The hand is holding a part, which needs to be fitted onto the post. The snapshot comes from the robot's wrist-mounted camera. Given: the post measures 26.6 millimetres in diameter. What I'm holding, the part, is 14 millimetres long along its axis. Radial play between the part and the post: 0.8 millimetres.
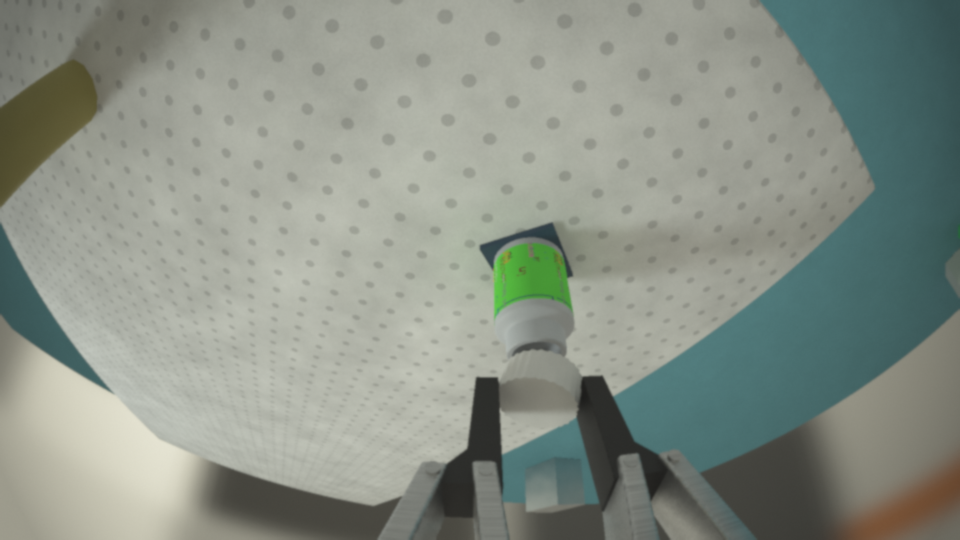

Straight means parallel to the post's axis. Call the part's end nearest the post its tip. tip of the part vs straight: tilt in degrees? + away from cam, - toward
+14.9°
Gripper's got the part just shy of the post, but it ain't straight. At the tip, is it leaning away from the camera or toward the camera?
Away
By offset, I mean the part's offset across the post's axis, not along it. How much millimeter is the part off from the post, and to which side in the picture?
1.7 mm to the right
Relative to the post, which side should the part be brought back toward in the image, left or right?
Left
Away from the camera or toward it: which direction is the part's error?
Toward the camera.
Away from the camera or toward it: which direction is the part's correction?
Away from the camera.
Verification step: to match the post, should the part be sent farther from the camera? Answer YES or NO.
YES
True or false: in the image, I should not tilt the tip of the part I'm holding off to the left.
False
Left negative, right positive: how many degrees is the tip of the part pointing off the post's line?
13.8°
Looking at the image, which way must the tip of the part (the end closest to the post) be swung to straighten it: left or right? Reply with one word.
left
